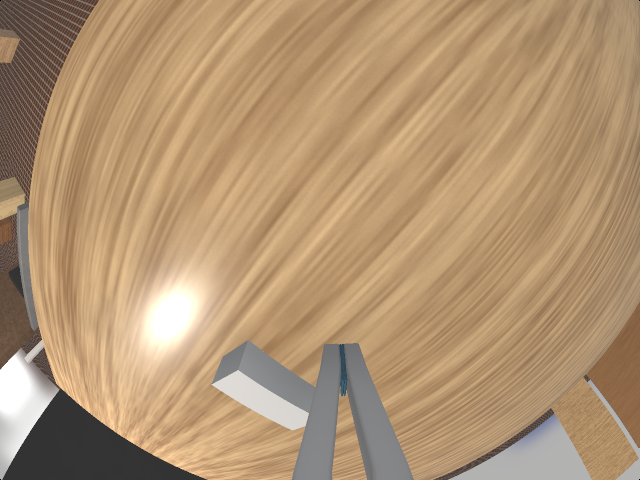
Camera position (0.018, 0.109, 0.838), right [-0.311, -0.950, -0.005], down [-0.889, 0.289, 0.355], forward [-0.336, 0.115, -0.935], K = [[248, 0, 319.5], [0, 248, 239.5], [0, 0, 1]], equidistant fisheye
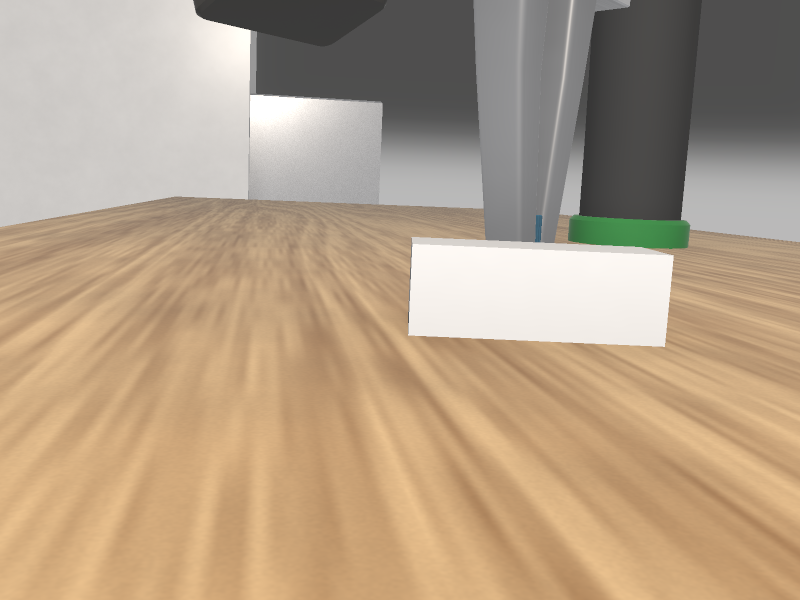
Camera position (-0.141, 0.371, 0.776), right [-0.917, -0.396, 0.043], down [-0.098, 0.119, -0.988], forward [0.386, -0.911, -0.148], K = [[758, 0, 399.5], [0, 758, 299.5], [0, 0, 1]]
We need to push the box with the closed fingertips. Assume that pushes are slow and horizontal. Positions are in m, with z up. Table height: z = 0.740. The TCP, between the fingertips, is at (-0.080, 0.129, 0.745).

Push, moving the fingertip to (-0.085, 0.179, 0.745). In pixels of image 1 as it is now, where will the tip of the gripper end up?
(262, 372)

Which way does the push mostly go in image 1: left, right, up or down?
left

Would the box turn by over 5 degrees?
Yes.
